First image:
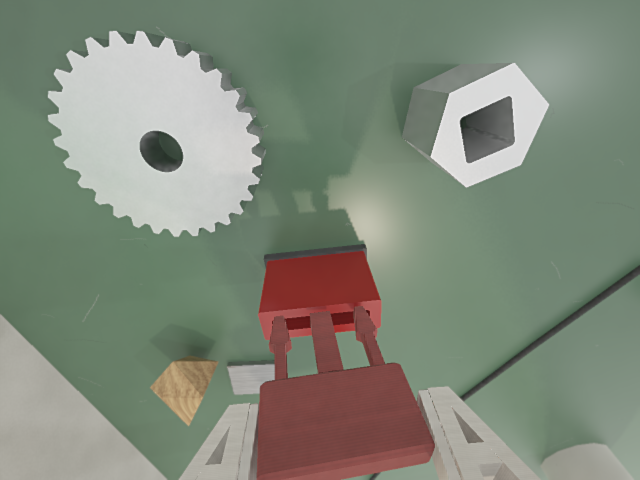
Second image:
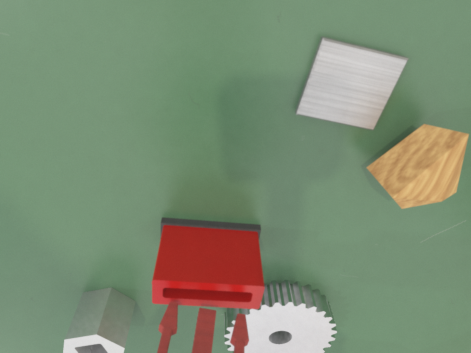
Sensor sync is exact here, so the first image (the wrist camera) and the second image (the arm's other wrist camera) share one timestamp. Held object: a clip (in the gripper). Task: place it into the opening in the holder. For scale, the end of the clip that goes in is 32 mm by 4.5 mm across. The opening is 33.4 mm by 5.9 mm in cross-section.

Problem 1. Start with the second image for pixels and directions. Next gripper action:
Swing the clip's tail end 5 deg to the right, pivoting on its leading end. Turn it 4 deg anticlockwise, as seen from its tail end. Shift the clip 5.6 mm toward the viewer. Then slide it straight in.
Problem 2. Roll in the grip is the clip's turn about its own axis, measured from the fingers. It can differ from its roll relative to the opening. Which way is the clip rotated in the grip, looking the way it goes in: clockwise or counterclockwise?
clockwise
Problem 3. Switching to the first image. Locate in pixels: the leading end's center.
[319, 315]
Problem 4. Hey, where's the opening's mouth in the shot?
[321, 320]
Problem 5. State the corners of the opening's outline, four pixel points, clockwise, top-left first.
[271, 319], [370, 309], [369, 321], [274, 331]
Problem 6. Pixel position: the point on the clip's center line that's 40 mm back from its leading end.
[348, 464]
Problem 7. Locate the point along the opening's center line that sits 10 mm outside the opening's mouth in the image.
[323, 345]
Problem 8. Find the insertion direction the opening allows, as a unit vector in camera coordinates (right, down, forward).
[-0.06, -0.52, 0.85]
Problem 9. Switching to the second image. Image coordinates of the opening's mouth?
[207, 295]
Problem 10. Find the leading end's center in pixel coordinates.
[207, 311]
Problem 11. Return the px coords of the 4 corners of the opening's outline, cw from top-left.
[162, 287], [253, 292], [250, 302], [162, 297]
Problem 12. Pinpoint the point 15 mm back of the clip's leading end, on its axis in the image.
[201, 349]
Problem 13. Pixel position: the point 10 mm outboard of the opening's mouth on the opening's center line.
[206, 319]
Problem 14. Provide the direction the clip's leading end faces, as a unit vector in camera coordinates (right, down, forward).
[0.06, -0.54, 0.84]
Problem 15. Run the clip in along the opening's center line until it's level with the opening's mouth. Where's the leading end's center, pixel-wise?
[207, 304]
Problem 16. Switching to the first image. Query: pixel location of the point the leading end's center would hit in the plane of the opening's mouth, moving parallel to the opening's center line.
[319, 308]
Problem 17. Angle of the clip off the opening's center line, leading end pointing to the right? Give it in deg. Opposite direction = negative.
-5
